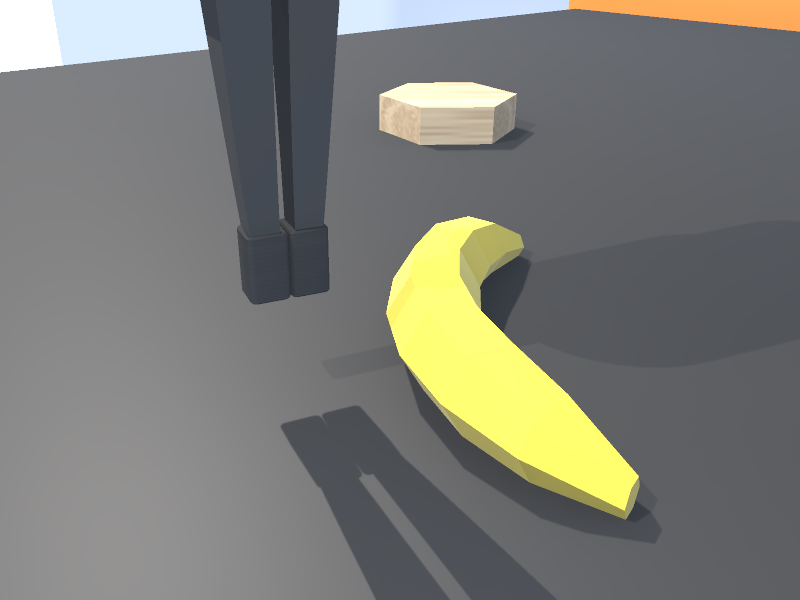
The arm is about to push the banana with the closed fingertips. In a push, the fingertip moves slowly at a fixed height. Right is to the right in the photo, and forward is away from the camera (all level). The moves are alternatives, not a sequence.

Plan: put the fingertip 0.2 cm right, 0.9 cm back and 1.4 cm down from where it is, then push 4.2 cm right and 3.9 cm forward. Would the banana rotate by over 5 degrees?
Yes

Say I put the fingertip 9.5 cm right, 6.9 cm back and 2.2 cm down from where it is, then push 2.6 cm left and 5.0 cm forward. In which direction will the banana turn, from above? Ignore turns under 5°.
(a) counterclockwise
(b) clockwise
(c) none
c

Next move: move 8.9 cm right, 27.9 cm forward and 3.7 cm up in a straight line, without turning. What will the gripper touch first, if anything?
Nothing

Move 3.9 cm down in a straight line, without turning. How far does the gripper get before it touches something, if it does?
About 2.7 cm
